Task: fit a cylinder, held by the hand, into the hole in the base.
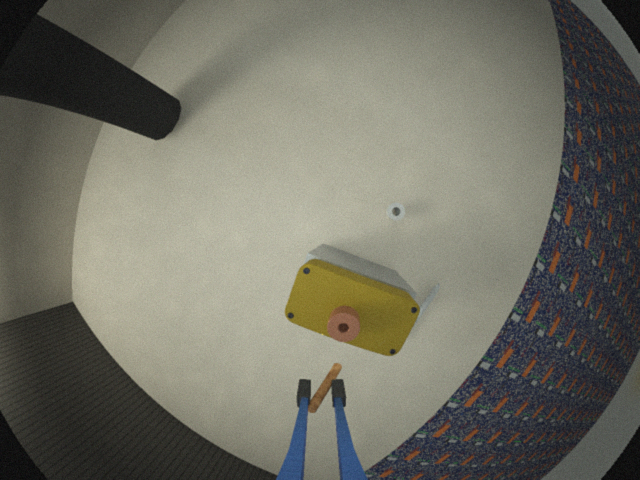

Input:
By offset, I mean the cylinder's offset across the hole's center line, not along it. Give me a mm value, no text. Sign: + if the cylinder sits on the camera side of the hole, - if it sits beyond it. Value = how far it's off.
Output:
-15

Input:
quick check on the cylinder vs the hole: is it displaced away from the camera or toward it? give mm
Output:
away from the camera, 15 mm

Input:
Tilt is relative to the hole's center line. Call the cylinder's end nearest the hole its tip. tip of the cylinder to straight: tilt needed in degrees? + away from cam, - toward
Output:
+11°

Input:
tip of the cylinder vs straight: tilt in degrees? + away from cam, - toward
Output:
-11°

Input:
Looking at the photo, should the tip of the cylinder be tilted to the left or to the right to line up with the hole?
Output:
To the left.

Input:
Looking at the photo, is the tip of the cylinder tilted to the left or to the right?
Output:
To the right.

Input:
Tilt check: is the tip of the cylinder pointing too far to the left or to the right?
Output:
right
